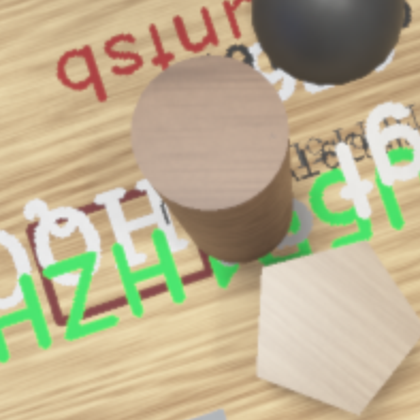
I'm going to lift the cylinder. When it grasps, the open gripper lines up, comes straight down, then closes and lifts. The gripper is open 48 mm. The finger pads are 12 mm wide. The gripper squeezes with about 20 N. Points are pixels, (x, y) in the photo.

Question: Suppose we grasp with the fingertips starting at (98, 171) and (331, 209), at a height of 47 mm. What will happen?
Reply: It's held firmly, and lifts cleanly.
